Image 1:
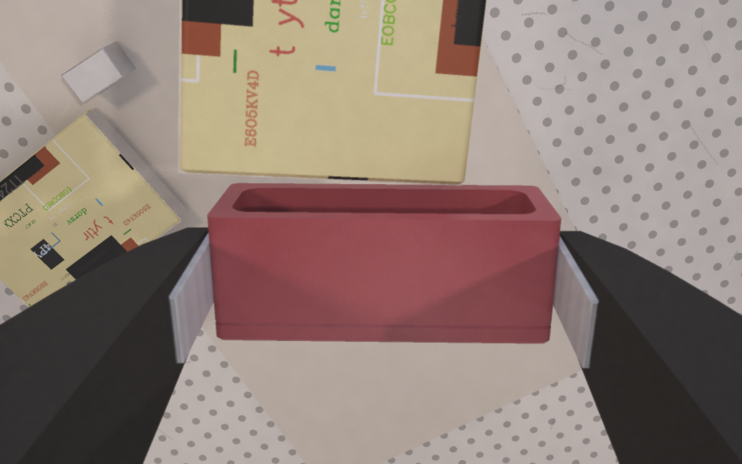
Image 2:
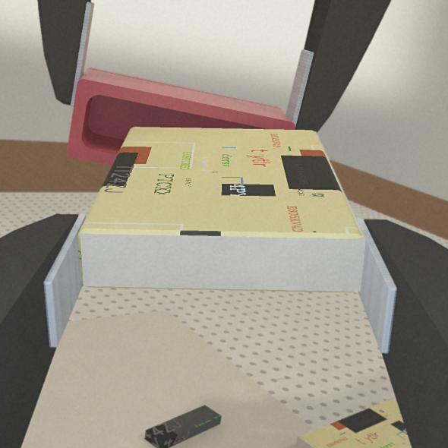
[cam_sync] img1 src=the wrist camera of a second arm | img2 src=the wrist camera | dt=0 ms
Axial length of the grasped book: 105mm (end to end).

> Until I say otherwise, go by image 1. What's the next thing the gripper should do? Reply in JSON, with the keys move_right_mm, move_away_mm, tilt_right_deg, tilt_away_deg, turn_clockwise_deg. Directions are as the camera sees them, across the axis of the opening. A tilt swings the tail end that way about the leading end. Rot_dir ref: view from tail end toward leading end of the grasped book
{"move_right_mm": 15.9, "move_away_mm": 0.6, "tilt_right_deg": -5, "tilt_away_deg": -3, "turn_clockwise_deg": 12}
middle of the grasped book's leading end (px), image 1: (324, 173)
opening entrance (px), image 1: (383, 200)
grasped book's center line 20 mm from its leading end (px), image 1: (329, 97)
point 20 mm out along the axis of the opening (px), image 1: (384, 126)
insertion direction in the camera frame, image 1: [0.00, 0.95, 0.33]
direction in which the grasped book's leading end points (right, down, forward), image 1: [-0.09, 0.96, 0.27]
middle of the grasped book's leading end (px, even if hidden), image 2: (222, 148)
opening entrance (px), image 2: (181, 139)
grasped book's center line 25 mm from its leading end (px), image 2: (221, 167)
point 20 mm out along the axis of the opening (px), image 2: (183, 151)
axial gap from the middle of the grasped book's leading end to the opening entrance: 7.6 mm
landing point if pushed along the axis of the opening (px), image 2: (220, 144)
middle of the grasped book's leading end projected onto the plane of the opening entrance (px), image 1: (324, 201)

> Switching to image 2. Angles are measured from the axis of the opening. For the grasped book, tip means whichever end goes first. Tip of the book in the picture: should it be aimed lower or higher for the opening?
lower

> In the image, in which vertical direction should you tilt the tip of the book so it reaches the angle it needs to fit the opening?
Down
